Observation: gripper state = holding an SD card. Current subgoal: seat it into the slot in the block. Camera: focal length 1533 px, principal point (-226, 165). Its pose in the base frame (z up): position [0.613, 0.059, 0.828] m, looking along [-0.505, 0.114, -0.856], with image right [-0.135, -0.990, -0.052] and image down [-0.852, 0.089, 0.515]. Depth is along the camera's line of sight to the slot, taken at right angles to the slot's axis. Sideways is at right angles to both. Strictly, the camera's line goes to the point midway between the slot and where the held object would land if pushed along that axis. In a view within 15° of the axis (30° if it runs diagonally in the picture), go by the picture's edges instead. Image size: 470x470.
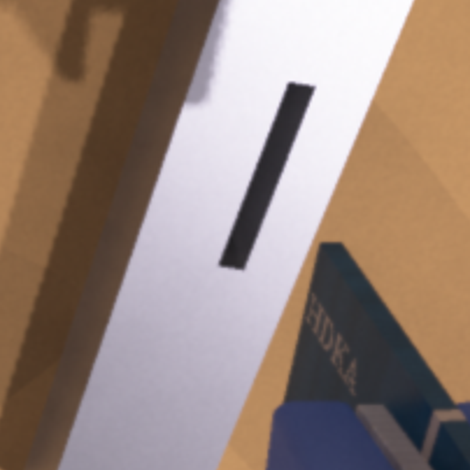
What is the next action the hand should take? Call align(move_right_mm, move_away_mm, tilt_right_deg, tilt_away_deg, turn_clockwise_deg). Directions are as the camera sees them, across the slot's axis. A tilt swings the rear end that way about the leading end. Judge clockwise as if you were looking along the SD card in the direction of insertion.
align(2.6, 3.2, -7, -4, 9)
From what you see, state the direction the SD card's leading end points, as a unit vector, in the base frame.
[0.03, 0.13, -0.99]
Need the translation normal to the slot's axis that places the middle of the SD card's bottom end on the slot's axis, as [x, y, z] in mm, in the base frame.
[-2.2, -3.5, 0.0]
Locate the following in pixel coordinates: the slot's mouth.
(265, 179)
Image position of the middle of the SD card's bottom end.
(305, 345)
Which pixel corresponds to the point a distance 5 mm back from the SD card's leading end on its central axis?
(325, 378)
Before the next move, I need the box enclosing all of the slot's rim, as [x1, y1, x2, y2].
[217, 80, 317, 270]
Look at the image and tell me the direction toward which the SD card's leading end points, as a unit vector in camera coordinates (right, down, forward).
[-0.08, -0.52, 0.85]
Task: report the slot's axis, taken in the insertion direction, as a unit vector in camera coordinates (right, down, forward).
[0.05, -0.52, 0.86]
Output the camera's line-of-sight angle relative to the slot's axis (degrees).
34°
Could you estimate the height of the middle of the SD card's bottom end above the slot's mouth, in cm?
3.30 cm
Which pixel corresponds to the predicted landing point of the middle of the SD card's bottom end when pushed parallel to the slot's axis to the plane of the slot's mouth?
(234, 165)
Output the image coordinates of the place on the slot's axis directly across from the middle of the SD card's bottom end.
(342, 360)
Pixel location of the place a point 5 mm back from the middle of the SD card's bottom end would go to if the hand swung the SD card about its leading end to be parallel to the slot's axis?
(318, 378)
